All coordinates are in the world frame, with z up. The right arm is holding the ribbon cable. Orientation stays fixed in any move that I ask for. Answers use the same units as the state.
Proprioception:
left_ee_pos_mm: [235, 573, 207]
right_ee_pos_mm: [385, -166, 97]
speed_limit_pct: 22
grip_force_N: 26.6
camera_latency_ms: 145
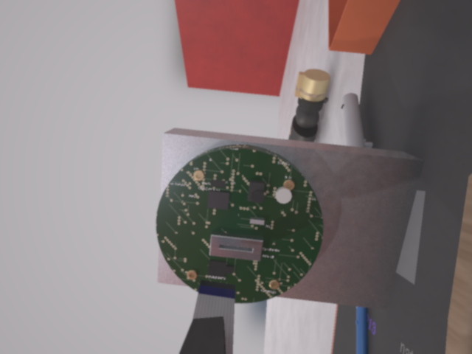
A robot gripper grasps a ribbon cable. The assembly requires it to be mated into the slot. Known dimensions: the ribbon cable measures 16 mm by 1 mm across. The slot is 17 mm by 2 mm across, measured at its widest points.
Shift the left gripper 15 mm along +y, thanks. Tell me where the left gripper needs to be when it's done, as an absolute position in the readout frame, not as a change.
[235, 588, 207]
